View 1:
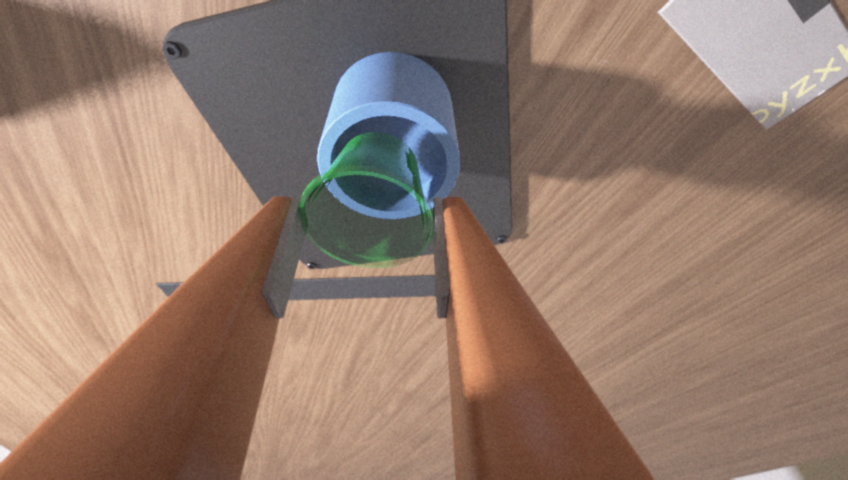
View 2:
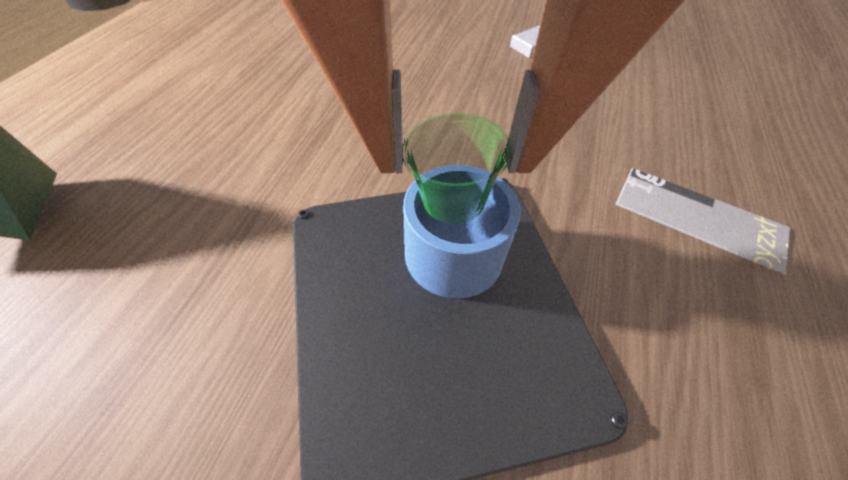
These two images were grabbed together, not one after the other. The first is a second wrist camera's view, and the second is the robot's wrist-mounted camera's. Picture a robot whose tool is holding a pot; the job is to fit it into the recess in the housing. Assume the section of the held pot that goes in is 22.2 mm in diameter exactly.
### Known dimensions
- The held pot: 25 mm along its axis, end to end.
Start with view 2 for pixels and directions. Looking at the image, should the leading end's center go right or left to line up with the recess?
Right
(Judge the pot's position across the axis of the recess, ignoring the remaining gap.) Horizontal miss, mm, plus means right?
-3 mm
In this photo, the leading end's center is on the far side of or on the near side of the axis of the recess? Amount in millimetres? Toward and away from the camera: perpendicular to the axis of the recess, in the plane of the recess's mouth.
1 mm to the far side
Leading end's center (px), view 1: [379, 166]
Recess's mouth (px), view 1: [389, 168]
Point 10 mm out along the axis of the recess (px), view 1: [387, 190]
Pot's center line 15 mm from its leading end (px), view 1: [372, 200]
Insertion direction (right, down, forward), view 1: [0.00, -0.73, 0.69]
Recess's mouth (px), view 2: [461, 204]
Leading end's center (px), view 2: [454, 199]
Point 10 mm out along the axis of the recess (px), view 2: [464, 185]
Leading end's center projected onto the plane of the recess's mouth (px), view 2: [454, 201]
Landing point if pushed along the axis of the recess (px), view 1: [379, 164]
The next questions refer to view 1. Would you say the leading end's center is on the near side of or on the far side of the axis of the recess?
Near side
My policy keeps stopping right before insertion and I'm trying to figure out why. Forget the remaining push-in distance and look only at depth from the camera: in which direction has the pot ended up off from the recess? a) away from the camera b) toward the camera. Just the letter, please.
b
